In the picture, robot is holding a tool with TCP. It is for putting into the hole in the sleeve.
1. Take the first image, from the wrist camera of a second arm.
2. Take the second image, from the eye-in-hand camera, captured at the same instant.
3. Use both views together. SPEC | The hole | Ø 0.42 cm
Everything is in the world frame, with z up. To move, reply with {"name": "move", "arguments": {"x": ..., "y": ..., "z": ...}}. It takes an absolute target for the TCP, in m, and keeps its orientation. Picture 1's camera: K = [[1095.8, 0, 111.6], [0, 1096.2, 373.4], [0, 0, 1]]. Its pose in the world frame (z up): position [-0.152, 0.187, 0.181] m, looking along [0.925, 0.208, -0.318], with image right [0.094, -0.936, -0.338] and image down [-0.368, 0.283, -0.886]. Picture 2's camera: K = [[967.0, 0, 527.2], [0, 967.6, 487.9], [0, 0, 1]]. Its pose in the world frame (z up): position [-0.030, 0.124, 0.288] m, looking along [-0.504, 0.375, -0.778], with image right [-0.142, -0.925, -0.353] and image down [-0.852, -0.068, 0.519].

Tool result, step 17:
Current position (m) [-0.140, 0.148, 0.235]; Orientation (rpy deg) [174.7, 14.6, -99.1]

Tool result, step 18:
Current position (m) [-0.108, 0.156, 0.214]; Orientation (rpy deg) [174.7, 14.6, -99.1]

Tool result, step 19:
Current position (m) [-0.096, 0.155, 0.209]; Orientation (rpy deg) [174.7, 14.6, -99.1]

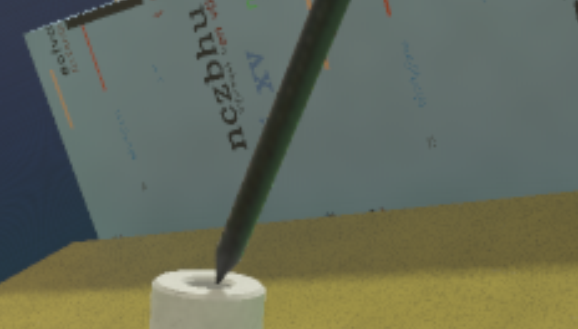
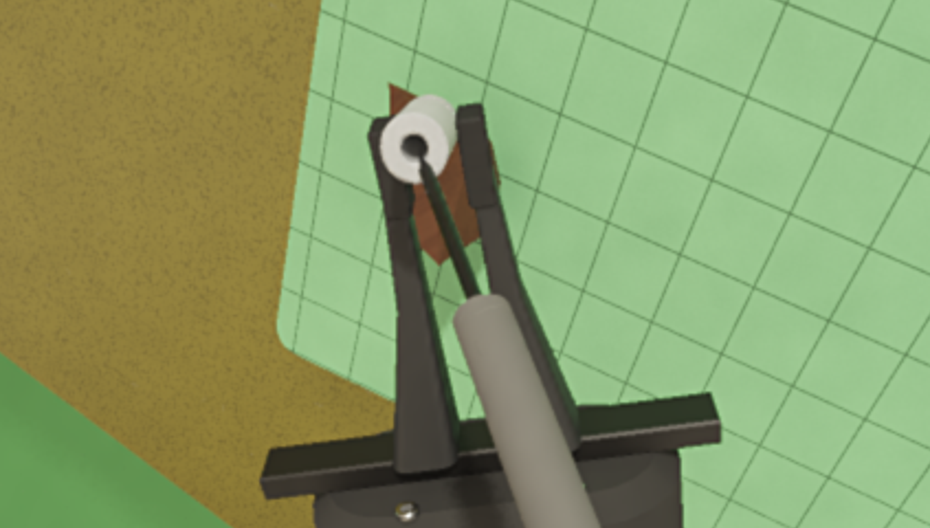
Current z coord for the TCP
0.209
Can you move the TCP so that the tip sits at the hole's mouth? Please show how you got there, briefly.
Now at [-0.096, 0.155, 0.209]
Move by [0.001, 0.001, 0.000]
x: -0.096 + 0.001 = -0.095
y: 0.155 + 0.001 = 0.156
z: 0.209 + 0.000 = 0.209
=> {"name": "move", "arguments": {"x": -0.095, "y": 0.156, "z": 0.209}}
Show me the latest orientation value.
[174.7, 14.6, -99.1]
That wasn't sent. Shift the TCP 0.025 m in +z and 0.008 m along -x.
{"name": "move", "arguments": {"x": -0.104, "y": 0.155, "z": 0.234}}
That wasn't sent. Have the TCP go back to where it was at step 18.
{"name": "move", "arguments": {"x": -0.108, "y": 0.156, "z": 0.214}}
